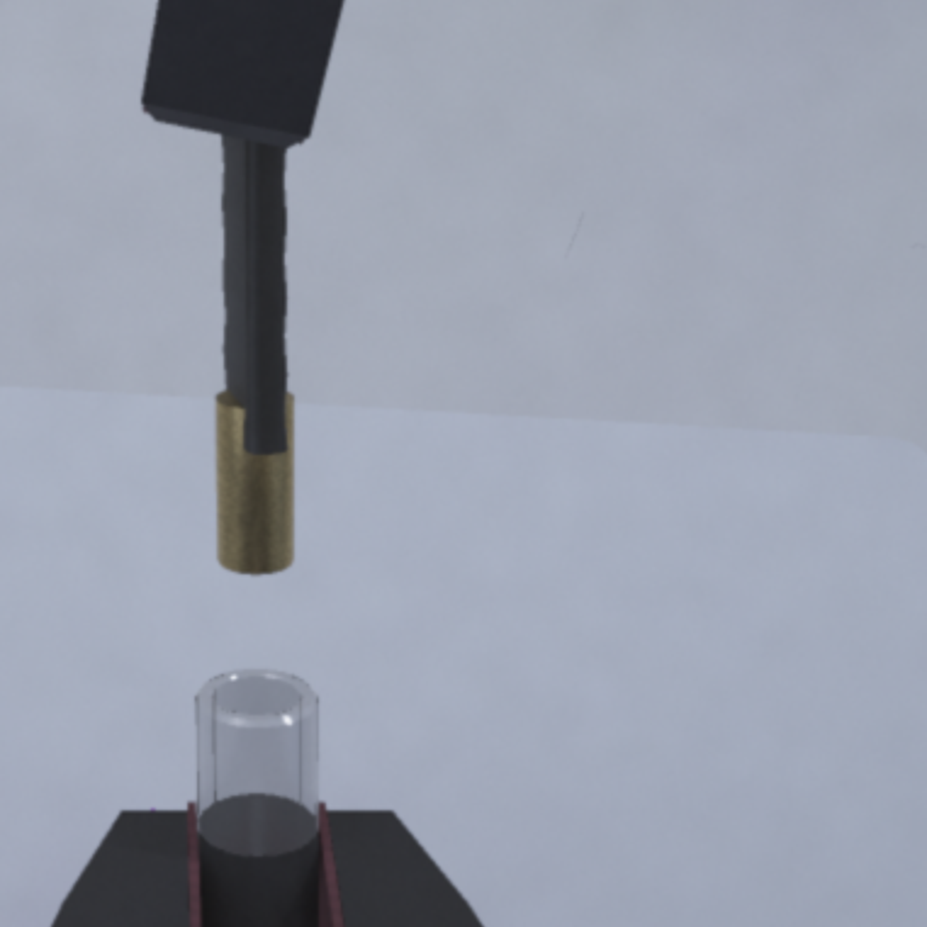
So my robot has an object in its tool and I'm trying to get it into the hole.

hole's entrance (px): [256, 693]
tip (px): [255, 560]
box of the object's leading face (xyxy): [216, 546, 294, 575]
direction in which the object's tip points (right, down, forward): [0.02, 0.98, 0.20]
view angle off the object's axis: 68°
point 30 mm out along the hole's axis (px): [254, 324]
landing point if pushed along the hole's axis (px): [256, 693]
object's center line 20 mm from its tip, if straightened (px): [254, 310]
